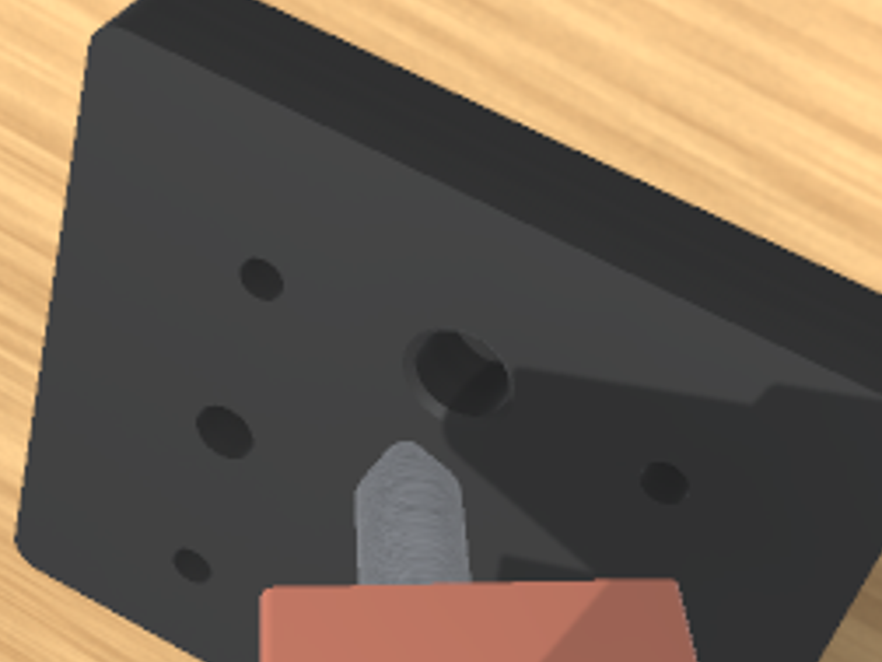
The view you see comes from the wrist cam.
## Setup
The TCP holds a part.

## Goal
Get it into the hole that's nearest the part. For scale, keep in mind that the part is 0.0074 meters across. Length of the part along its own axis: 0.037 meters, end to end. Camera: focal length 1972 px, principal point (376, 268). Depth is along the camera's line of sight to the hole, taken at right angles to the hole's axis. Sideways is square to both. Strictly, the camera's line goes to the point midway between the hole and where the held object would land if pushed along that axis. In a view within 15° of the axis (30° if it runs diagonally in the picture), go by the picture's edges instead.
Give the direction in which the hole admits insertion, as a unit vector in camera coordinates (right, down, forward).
[0.43, -0.51, 0.74]
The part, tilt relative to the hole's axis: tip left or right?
Left
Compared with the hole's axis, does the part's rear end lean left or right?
Right
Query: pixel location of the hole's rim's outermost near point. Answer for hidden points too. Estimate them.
(480, 348)
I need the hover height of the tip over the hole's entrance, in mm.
9.7 mm
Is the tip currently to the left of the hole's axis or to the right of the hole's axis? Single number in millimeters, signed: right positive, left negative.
0.1
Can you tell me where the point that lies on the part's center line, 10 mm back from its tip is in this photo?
(412, 554)
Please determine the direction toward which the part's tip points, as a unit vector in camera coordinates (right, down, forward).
[-0.04, -0.60, 0.80]
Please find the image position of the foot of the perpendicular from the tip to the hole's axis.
(403, 454)
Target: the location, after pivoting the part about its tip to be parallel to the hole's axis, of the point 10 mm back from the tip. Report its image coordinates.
(342, 540)
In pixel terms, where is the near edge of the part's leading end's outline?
(412, 442)
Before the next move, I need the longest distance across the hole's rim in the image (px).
103 px
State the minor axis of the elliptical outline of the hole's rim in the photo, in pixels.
74 px
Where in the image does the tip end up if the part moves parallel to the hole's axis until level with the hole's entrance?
(459, 379)
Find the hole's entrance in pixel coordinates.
(458, 379)
